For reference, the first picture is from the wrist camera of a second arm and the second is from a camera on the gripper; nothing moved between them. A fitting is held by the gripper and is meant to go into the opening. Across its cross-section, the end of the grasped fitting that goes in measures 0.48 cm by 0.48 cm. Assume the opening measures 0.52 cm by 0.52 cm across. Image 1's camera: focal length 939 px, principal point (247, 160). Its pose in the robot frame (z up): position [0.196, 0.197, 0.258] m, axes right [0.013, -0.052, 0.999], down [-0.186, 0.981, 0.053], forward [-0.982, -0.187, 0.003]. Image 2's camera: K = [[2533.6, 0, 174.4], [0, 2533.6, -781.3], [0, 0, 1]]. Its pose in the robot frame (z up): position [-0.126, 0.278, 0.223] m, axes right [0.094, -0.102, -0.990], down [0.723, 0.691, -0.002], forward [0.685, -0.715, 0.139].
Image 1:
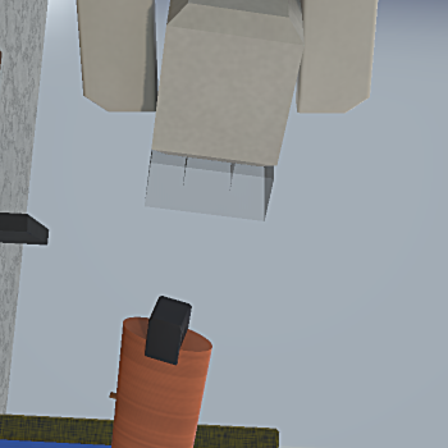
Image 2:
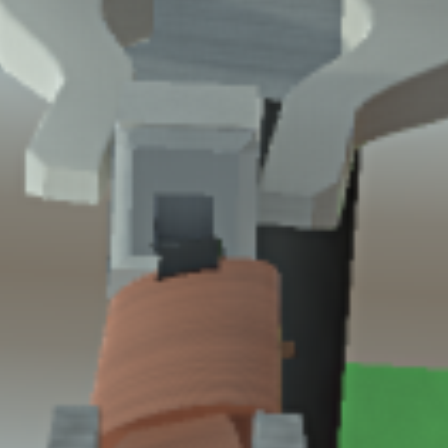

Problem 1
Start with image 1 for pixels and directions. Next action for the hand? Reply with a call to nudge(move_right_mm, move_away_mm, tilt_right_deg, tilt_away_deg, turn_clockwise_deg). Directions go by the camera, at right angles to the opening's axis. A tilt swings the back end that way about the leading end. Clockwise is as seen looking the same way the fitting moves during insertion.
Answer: nudge(1.8, -5.1, -1, -2, 13)
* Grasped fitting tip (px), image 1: (170, 310)
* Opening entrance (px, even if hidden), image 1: (207, 176)
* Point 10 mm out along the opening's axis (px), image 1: (196, 240)
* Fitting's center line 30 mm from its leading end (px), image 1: (152, 437)
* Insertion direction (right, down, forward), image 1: [0.16, -0.78, -0.60]
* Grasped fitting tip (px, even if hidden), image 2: (196, 271)
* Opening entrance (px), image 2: (182, 224)
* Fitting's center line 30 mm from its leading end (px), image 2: (184, 407)
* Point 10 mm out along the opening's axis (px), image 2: (180, 262)
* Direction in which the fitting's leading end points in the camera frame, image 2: [0.04, 0.11, 0.99]
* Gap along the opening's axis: 28.0 mm
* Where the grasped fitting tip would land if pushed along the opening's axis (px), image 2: (201, 164)
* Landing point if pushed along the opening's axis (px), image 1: (196, 146)
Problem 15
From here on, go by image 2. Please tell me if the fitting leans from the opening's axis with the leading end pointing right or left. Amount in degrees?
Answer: Right, 1°
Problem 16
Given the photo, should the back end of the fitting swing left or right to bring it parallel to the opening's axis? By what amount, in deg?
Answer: Right, 1°
